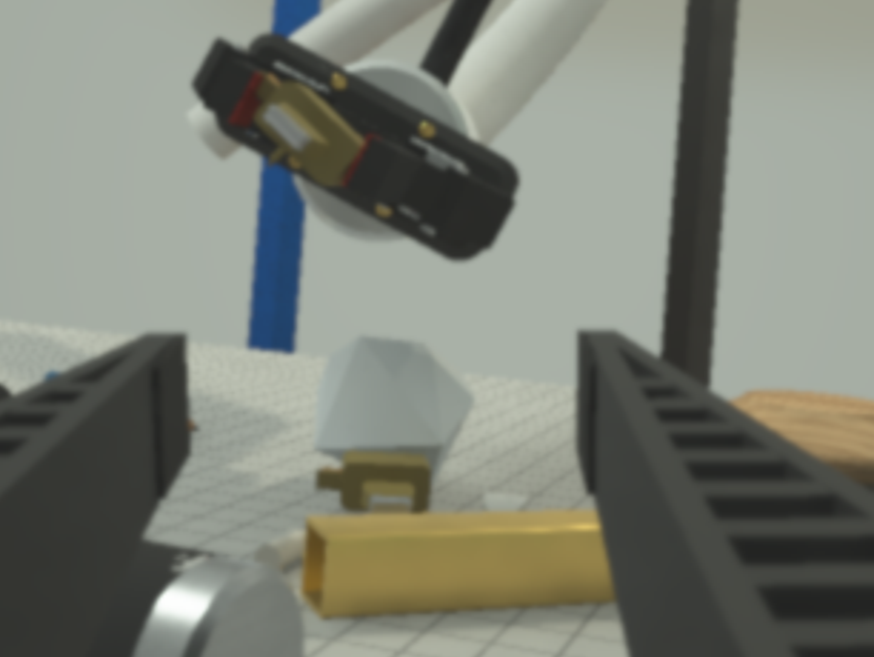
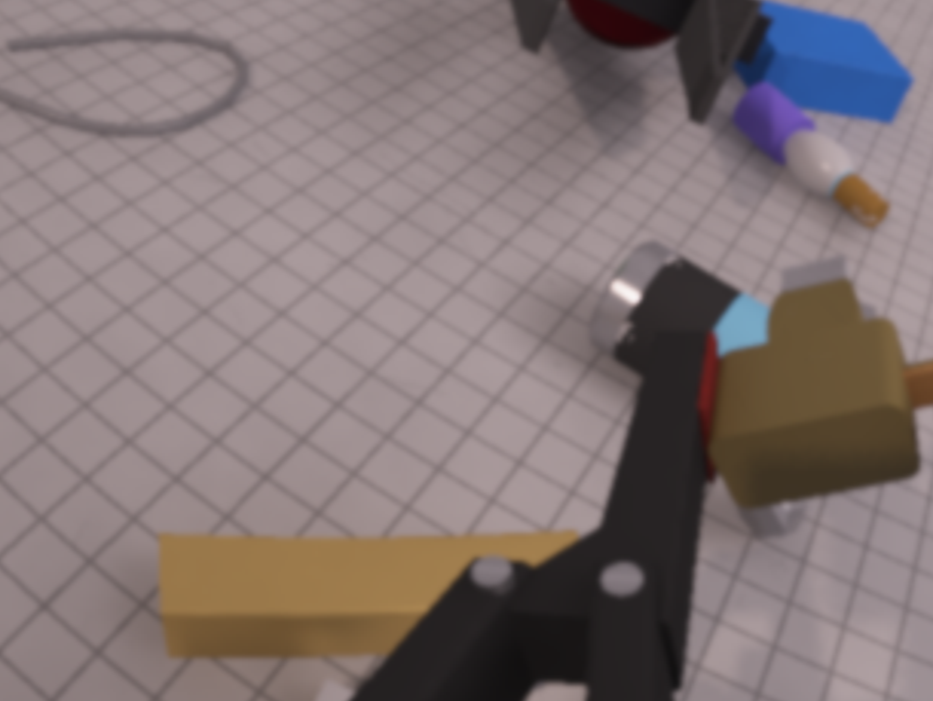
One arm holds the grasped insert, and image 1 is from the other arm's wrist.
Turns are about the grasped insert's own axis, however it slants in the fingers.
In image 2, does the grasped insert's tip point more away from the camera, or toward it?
Away
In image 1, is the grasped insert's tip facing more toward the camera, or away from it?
Toward
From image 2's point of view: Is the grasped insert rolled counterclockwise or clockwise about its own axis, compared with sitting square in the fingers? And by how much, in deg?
15° counterclockwise
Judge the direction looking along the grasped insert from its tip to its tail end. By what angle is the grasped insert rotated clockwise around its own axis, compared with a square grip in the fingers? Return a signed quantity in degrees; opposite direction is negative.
15
